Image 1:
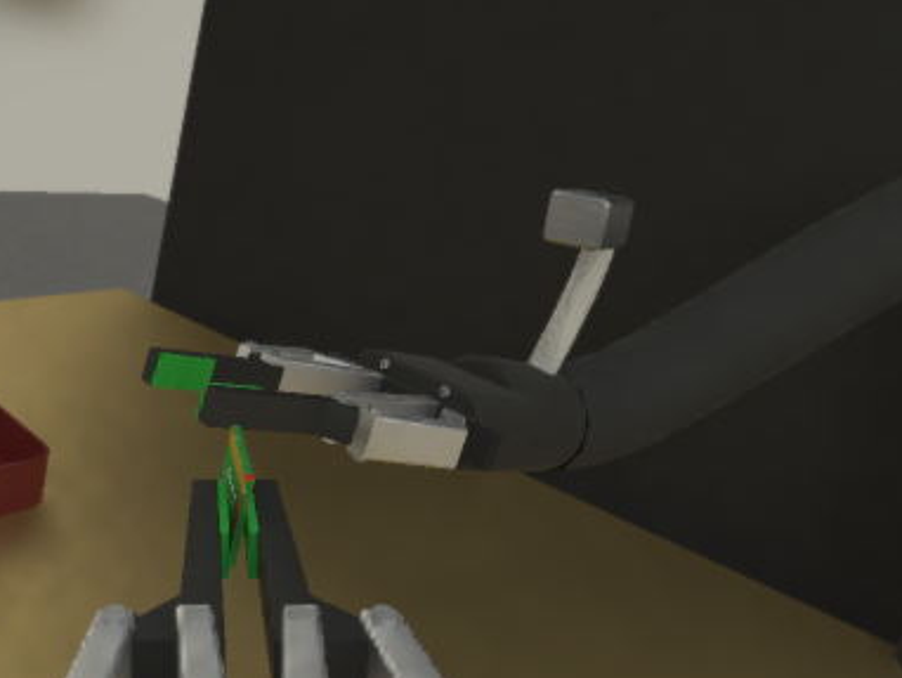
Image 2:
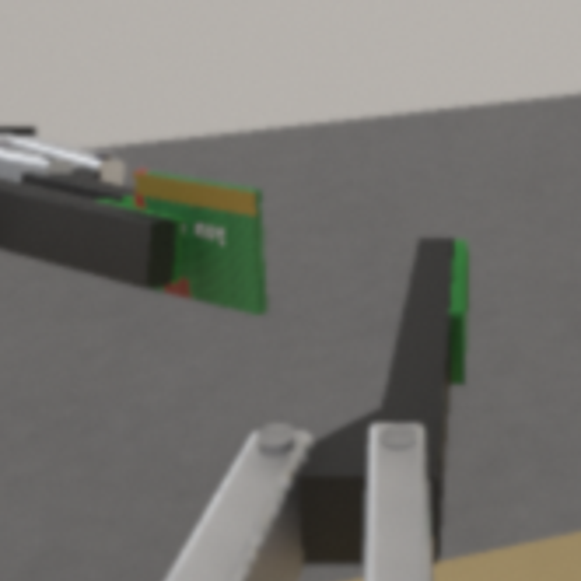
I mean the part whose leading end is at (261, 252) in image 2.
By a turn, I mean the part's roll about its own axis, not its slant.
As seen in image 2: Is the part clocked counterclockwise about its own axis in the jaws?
Yes

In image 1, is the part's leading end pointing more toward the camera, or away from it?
Away

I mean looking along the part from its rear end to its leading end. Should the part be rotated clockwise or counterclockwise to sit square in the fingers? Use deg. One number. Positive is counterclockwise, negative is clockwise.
+11

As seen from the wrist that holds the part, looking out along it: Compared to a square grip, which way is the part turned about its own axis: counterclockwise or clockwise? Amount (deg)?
11° clockwise
